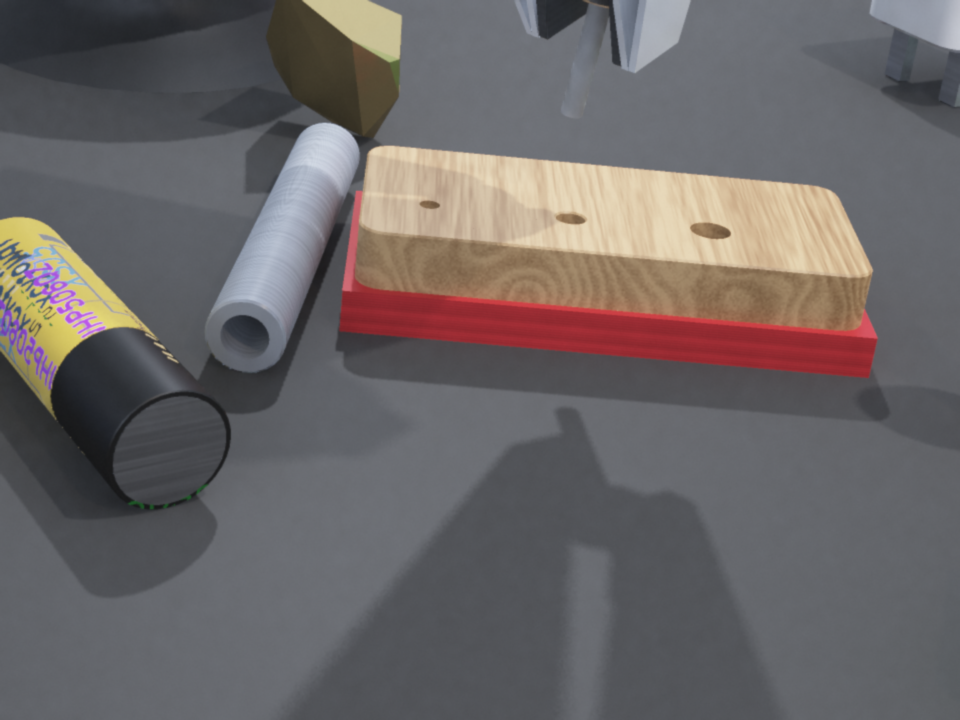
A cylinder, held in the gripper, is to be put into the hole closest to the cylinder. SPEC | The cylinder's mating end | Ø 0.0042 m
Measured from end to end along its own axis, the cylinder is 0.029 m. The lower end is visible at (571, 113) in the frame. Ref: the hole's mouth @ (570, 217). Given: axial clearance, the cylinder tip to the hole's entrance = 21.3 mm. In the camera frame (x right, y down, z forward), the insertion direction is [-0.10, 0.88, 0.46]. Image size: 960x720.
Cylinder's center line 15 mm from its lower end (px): (590, 41)
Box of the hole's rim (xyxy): [556, 211, 585, 223]
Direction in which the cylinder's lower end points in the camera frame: [-0.21, 0.82, 0.54]
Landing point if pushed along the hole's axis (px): (557, 216)
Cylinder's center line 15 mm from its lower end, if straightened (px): (581, 36)
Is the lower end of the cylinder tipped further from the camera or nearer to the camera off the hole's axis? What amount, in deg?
5° further
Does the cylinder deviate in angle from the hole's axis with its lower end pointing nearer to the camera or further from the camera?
Further
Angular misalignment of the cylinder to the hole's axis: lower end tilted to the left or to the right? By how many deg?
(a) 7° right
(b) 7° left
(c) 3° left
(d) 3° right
b
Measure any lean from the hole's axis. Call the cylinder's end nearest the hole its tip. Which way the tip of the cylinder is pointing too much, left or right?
It points too much to the left.
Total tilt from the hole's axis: 9°
